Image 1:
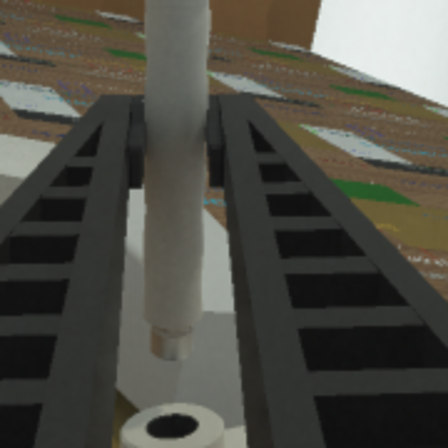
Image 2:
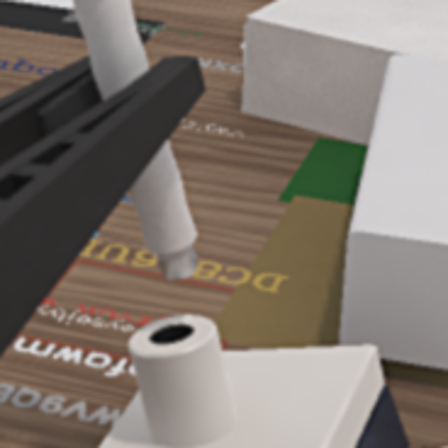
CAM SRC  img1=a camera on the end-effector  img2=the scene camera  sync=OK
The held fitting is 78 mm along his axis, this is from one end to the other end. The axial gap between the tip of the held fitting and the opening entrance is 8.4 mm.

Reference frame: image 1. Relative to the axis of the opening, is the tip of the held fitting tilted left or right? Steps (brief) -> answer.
Tip at (171, 349)
30 mm back along its center line: (175, 137)
If it were straight, that would be at (156, 125)
The difference has a component of 17.6 px right
At about 8.09 px/mm, that's 17.6 / 8.09 = 2.2 mm
Its tail end leans asin(2.2 / 30) = 4° that way, so its tip points left
Final answer: left
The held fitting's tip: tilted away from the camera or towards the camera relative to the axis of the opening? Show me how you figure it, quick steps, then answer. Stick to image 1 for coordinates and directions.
If it were straight, the held fitting would be seen about 66° from end-on
It's seen about 57° from end-on
Its tail end leans 66 - 57 = 9° towards the camera, so its tip points away from the camera
Final answer: away
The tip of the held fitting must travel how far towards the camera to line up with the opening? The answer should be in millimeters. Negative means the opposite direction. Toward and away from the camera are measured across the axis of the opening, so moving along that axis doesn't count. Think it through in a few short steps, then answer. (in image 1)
Image 1: tip at (171, 349), opening at (172, 426)
Image 2: tip at (179, 269), opening at (171, 334)
Let g be the gap along the axis, d the offset away from image 1's camera, and s the offset to the right in image 1
s ≈ 0.6 mm
In image 1 it looks 9.6 mm out along the axis: 0.89 g + 0.46 d = 9.6
In image 2 it looks 3.4 mm across the axis (right is positive): 0.63 d + 0.78 s = 3.4
Solving: g = 8.4 mm, d = 4.7 mm
Final answer: 4.7
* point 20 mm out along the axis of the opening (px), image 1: (161, 277)
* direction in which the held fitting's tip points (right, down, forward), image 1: [-0.04, 0.94, 0.33]
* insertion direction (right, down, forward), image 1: [0.05, 0.98, 0.18]
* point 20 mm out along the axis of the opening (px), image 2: (141, 210)
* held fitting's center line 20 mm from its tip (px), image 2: (146, 155)
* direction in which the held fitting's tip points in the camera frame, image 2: [0.27, 0.87, 0.42]
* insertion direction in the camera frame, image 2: [0.24, 0.94, 0.26]
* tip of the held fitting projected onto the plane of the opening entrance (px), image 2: (191, 320)
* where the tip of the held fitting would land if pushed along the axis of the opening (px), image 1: (175, 409)
